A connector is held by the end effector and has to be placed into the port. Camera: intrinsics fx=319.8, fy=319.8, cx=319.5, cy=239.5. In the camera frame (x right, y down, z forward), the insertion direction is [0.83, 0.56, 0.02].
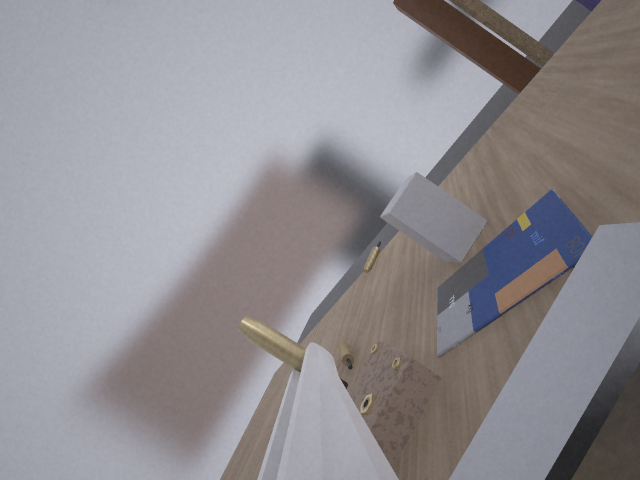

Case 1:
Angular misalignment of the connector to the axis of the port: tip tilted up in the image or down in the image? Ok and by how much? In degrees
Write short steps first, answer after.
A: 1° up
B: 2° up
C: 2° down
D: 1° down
Tip at (346, 387)
50 mm back along its center line: (245, 325)
If it were straight, that would be at (248, 321)
The difference has a component of 4.6 px down in the image
At about 2.51 px/mm, that's 4.6 / 2.51 = 1.8 mm
Its tail end leans asin(1.8 / 50) = 2° that way, so its tip points up in the image
Answer: B
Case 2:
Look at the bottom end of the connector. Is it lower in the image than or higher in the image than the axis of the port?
Higher
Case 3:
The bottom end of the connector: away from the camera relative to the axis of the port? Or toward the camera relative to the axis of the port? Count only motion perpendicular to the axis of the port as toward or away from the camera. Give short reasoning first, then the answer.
Tip at (346, 387), port at (366, 403)
Gap along the axis ≈ 12.4 mm
Pushed straight in, it lands at (370, 403)
Its miss has a component of 4.0 px toward the camera
Scale that way ≈ 0.95 px/mm
Offset = 4.0 / 0.95 = 4.2 mm
Answer: Toward
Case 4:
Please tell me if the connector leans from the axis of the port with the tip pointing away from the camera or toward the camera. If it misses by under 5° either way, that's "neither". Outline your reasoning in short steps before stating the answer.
If it were straight, the connector would be seen about 72° from end-on
It's seen about 73° from end-on
Its tail end leans 73 - 72 = 1° away from the camera, so its tip points toward the camera
Answer: neither
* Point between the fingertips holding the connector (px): (311, 361)
